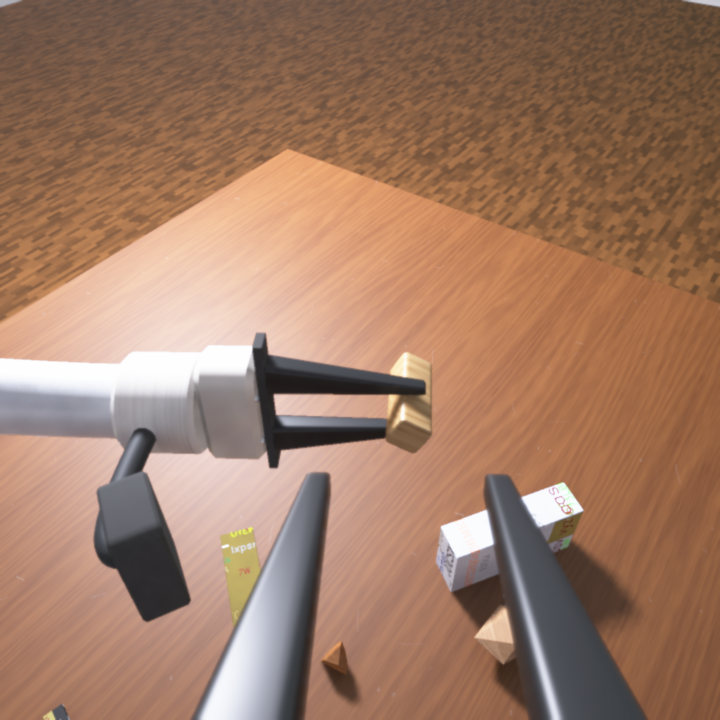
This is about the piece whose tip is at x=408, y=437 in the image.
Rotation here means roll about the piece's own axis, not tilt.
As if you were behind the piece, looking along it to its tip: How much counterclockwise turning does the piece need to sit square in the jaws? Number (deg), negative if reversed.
-29
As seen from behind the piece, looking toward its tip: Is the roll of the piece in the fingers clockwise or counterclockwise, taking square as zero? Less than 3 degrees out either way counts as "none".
Counterclockwise
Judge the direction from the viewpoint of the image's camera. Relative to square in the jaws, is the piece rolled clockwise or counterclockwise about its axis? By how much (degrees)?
29 degrees clockwise
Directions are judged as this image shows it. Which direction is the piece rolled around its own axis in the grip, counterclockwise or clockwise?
Clockwise
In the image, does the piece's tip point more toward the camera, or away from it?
Toward
